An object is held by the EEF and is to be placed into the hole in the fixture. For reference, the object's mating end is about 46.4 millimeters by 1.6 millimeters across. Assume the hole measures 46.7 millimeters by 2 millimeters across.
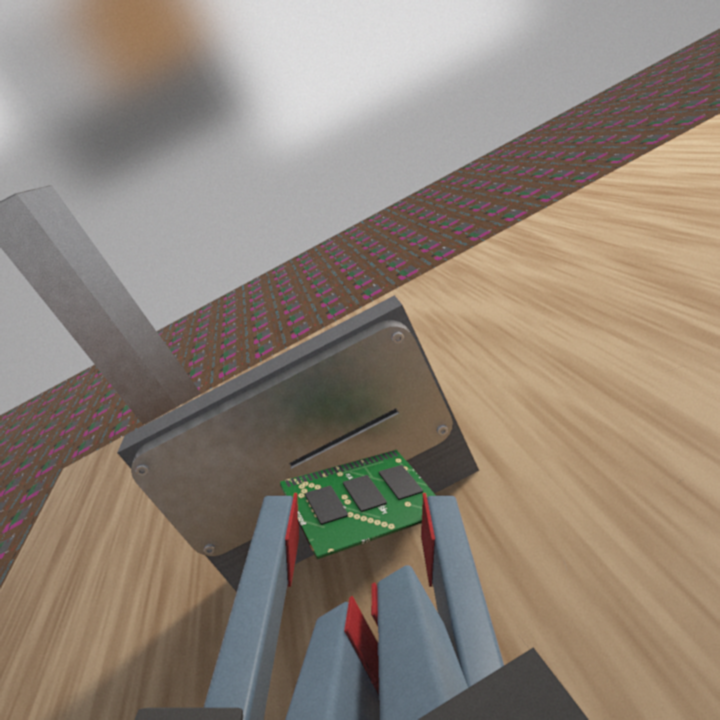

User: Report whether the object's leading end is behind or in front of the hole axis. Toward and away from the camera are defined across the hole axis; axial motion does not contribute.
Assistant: behind
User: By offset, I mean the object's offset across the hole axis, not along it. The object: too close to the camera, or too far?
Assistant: Too far
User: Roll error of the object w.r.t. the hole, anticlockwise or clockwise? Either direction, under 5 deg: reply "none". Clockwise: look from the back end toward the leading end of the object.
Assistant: clockwise
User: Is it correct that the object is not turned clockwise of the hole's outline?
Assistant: No
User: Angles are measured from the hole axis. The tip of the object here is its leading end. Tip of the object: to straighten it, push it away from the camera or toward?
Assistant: Away
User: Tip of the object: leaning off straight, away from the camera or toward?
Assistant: Toward
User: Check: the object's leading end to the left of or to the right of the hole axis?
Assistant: left
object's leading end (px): (340, 466)
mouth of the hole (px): (343, 438)
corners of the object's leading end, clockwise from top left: (280, 480), (395, 449), (395, 452), (280, 484)
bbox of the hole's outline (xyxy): [289, 409, 397, 467]
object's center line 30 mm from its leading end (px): (377, 521)
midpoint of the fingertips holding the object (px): (360, 514)
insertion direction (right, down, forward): [-0.18, -0.39, 0.90]
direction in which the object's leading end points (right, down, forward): [-0.43, -0.44, 0.79]
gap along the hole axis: 14.1 mm
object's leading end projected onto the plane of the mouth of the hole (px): (335, 445)
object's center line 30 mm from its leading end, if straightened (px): (354, 520)
